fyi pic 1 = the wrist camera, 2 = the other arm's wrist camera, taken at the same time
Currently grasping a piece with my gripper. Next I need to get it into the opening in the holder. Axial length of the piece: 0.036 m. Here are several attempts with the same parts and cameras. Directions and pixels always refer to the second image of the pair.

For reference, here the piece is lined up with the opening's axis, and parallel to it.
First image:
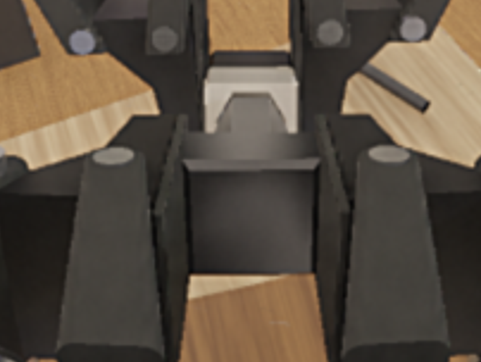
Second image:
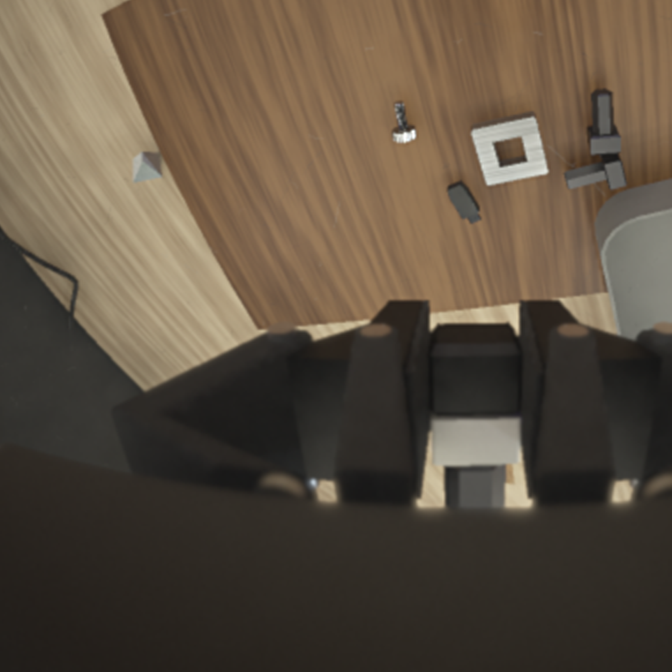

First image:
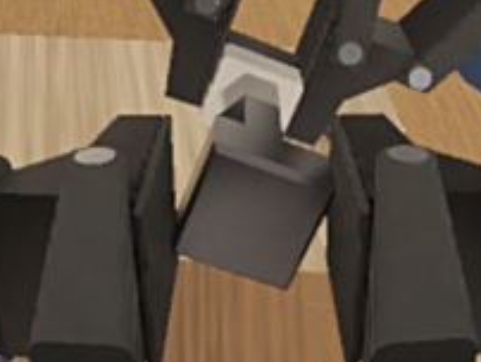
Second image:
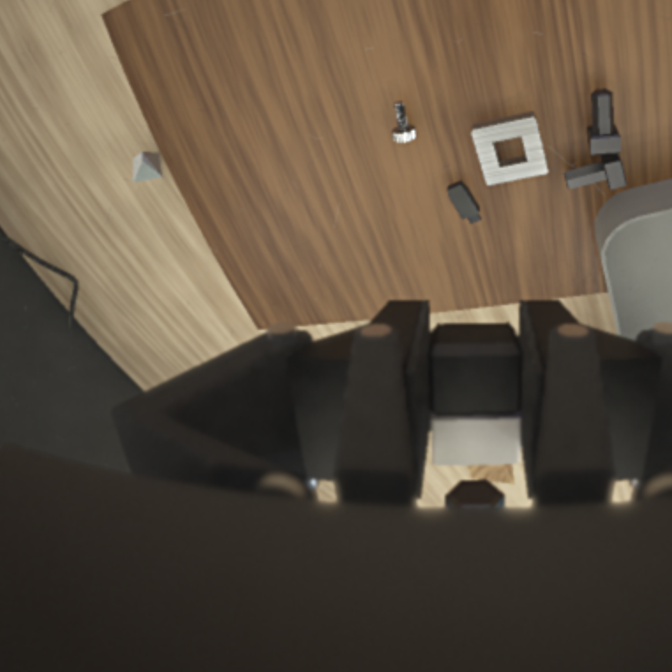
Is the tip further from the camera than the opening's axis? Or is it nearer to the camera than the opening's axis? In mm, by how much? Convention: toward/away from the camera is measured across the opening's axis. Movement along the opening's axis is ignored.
0.0 mm
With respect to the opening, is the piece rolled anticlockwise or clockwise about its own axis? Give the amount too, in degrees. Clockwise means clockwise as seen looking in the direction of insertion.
0°
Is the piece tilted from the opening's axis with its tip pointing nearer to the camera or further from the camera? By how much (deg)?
0°

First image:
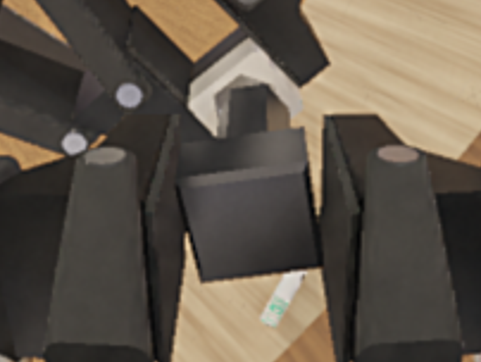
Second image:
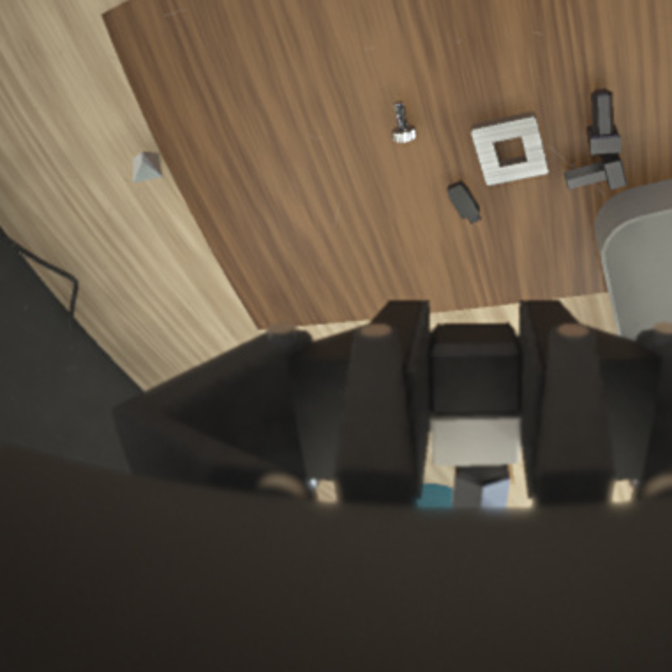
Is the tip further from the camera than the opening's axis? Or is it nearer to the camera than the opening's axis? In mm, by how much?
0.0 mm
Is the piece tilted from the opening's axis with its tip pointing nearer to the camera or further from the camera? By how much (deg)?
0°

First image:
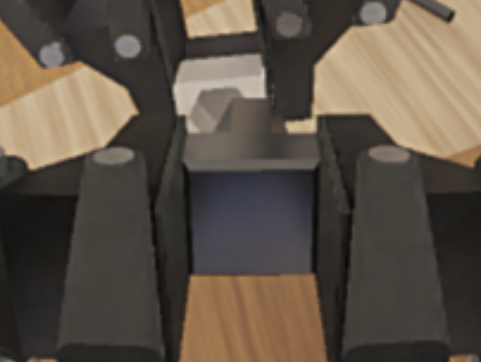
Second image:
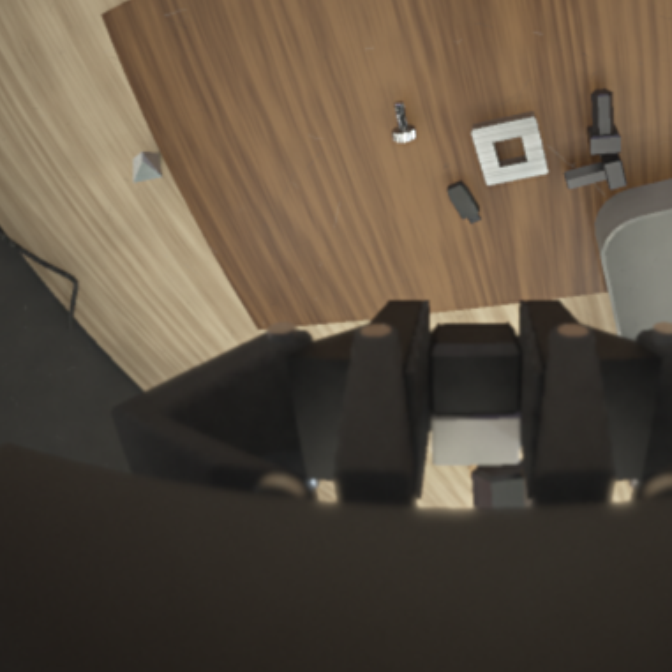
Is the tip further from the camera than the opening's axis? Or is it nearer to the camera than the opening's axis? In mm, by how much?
0.3 mm further
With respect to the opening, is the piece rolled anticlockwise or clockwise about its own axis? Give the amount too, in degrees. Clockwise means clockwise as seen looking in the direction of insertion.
6° clockwise
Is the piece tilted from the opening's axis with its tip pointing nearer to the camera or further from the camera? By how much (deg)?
8° further
